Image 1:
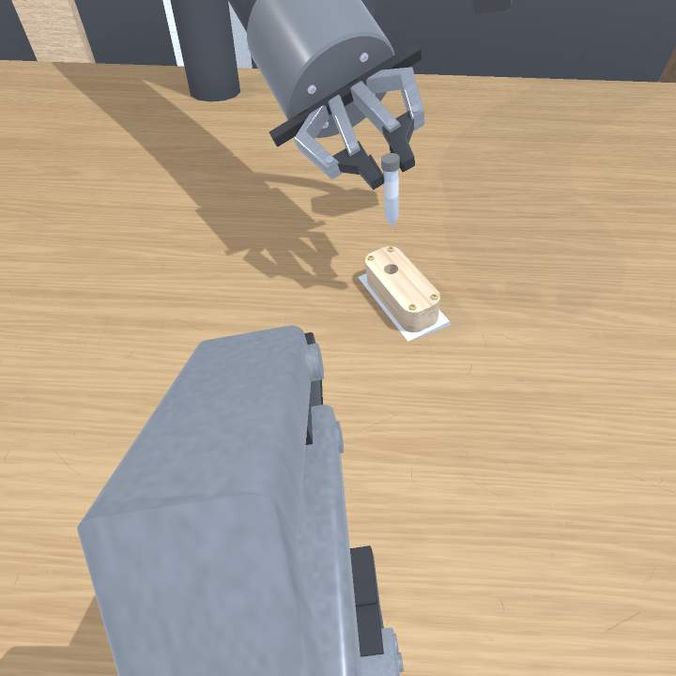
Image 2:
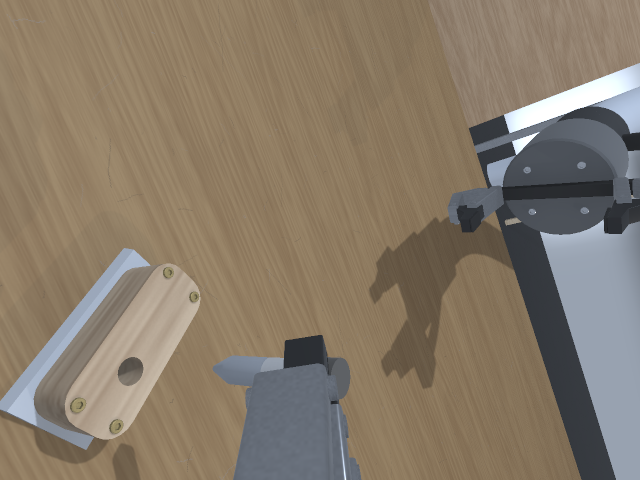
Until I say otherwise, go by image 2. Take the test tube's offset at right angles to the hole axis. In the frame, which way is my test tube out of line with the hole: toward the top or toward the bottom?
top

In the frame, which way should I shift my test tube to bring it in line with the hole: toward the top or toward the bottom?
bottom

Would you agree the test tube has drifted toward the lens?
No

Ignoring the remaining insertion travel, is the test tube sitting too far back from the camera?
Yes.
